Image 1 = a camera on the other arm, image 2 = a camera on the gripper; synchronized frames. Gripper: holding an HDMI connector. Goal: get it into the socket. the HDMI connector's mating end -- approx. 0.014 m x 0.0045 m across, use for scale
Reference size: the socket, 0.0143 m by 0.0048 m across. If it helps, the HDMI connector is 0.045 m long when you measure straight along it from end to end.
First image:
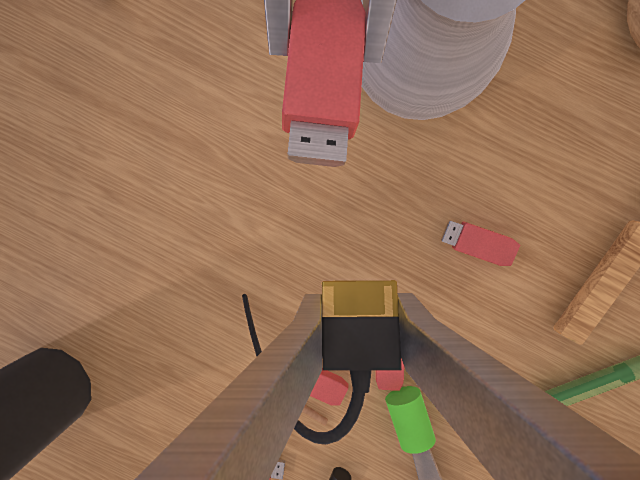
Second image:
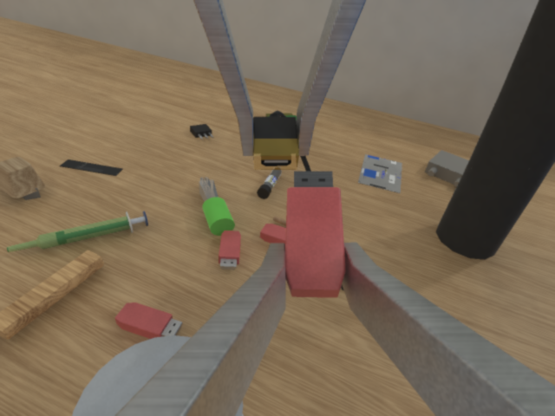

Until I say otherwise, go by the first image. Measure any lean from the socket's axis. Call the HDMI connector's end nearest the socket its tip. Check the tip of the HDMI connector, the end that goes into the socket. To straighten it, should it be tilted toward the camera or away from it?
Toward the camera
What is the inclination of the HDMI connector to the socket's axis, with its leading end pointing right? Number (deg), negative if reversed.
-4.9
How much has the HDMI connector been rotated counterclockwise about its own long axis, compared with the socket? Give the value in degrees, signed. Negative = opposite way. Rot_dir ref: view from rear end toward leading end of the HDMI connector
6.5
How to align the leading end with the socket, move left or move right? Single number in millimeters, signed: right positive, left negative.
10.4
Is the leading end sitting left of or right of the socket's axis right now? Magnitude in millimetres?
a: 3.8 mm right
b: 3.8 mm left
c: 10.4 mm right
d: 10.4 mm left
d
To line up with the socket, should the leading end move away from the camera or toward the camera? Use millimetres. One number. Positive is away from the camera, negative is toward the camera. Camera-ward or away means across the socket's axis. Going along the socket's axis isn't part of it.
27.8
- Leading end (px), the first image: (316, 161)
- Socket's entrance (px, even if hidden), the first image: (358, 283)
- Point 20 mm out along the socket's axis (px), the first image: (356, 218)
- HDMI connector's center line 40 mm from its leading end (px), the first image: (328, 19)
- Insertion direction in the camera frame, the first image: [0.01, 0.97, -0.25]
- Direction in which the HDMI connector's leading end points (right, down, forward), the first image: [-0.08, 0.98, -0.21]
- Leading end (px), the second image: (313, 174)
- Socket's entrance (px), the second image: (276, 163)
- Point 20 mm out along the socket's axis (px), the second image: (277, 199)
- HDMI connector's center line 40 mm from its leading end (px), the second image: (314, 276)
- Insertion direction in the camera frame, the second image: [-0.04, -0.88, 0.47]
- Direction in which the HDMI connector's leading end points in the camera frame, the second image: [0.04, -0.86, 0.51]
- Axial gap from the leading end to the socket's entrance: 25.5 mm
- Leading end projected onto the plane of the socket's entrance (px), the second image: (307, 122)
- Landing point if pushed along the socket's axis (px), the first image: (316, 265)
